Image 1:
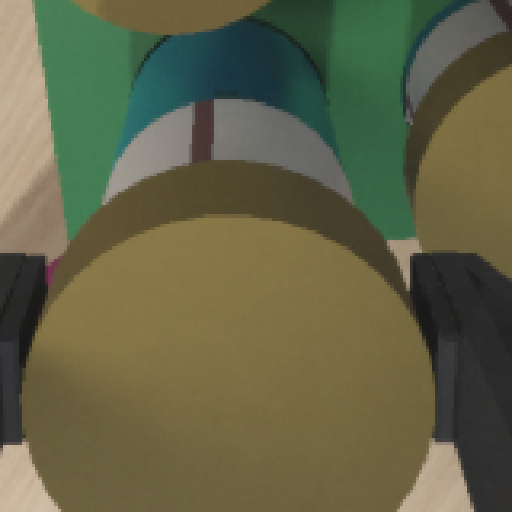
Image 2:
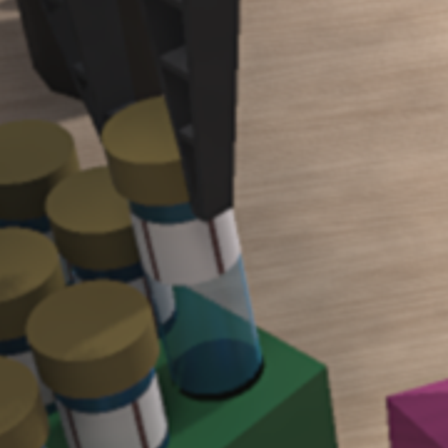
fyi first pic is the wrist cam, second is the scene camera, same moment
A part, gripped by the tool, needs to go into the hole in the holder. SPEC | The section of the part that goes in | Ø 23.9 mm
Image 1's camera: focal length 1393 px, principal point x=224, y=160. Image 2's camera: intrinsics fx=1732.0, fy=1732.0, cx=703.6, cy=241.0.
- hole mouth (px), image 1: x=228, y=112
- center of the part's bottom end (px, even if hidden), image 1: x=227, y=114
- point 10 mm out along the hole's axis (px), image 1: x=224, y=135
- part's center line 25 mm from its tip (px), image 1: x=227, y=178
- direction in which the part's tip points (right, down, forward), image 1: [0.00, -0.30, 0.95]
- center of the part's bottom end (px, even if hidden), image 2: x=216, y=365
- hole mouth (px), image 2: x=217, y=369
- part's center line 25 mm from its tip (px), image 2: x=200, y=294
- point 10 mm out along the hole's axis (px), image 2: x=212, y=342
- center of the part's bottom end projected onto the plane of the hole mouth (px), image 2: x=217, y=370
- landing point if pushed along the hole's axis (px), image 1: x=228, y=110
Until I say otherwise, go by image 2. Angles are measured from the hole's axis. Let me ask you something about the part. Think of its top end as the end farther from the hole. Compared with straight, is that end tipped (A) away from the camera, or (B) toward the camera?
A
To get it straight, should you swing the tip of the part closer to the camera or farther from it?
farther
